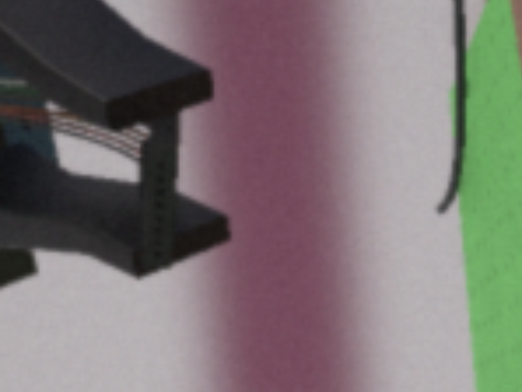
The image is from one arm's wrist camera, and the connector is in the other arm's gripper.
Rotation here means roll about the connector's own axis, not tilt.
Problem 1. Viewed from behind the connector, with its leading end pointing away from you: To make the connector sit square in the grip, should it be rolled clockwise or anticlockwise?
Clockwise
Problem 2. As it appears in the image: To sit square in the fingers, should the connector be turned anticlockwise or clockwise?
Anticlockwise
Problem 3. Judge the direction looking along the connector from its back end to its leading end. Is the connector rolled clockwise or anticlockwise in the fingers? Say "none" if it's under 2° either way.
Anticlockwise
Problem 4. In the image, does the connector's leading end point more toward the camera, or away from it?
Toward
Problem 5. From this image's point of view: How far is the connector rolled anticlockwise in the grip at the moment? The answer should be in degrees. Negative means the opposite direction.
-10.4
